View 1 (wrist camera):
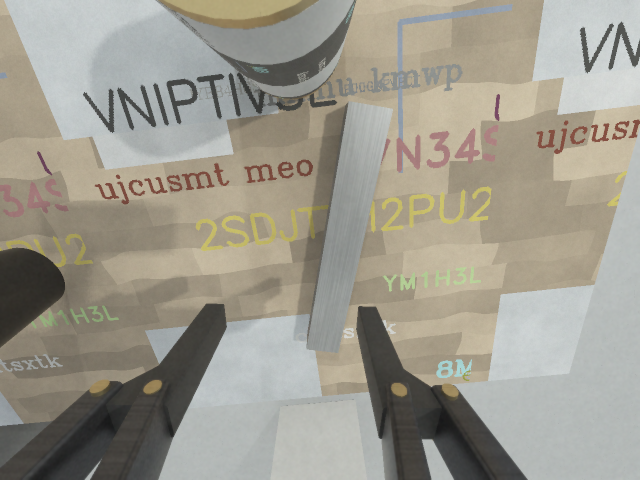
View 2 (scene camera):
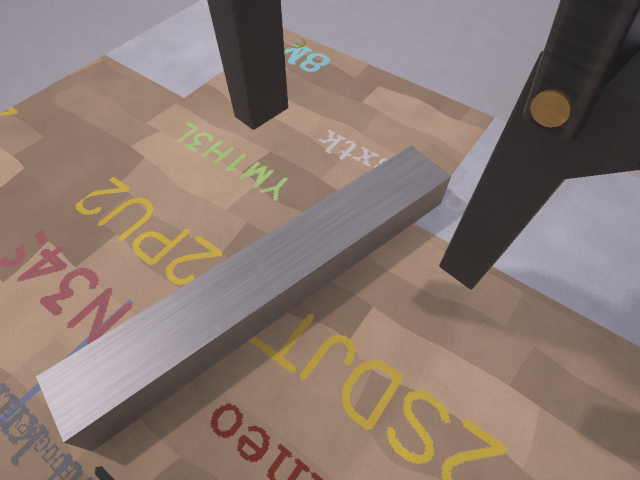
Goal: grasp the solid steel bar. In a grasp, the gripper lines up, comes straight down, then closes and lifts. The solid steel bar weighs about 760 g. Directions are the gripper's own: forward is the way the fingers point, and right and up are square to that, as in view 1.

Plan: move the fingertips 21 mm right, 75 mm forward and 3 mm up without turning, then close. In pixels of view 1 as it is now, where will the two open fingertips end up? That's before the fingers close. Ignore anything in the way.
(287, 248) and (371, 250)

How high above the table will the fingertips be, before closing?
12 mm

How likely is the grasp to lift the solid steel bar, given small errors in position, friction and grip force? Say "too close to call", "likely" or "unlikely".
likely
